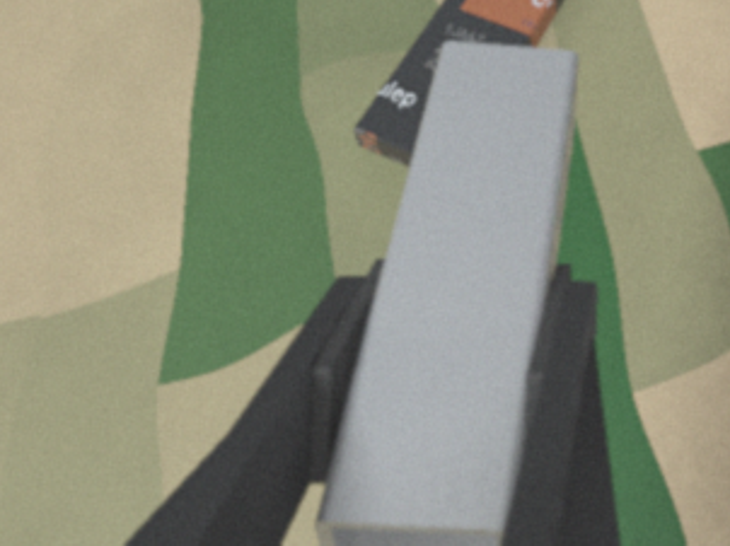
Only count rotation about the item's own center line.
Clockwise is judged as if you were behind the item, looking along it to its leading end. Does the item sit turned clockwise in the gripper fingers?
Yes
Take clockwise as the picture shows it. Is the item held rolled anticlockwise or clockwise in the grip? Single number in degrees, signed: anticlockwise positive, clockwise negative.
-5.0
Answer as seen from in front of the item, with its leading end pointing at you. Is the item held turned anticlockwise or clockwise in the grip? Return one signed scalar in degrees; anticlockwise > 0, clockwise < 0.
5.0
